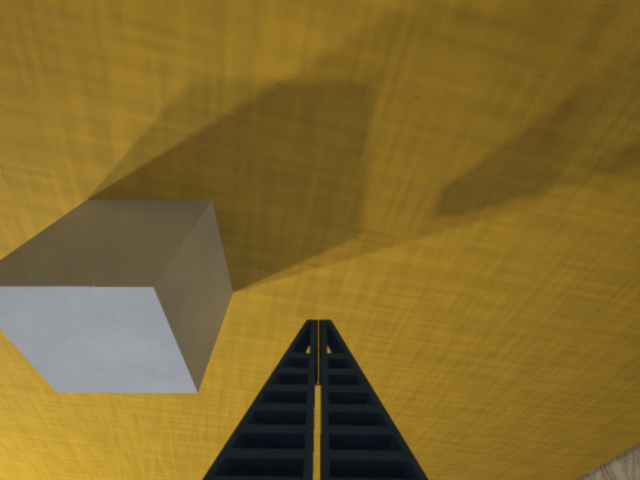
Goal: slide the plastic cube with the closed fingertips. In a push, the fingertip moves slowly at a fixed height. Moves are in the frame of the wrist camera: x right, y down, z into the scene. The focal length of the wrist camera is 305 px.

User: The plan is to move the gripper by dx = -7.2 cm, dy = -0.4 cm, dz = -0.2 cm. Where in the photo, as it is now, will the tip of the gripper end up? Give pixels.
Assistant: [145, 320]

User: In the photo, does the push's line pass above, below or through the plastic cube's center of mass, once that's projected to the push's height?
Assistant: Through it

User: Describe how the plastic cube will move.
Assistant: It slides along with almost no turn.

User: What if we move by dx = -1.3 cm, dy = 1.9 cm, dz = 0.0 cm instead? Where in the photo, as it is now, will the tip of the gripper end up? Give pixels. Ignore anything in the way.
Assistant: [287, 375]

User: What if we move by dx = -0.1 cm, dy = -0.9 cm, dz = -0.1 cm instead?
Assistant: [315, 309]

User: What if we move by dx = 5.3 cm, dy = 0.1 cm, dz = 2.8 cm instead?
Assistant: [421, 316]
